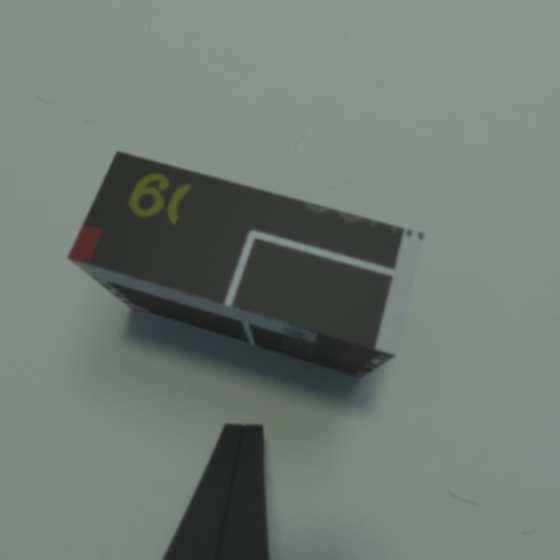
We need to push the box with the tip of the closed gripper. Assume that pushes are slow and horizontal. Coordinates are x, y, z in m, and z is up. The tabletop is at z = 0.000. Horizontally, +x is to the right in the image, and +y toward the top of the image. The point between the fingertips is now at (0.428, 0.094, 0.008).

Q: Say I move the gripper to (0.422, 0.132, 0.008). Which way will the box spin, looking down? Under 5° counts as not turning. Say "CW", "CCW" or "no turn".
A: CW

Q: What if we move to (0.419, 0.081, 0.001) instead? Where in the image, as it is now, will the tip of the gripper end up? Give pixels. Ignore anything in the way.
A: (210, 496)
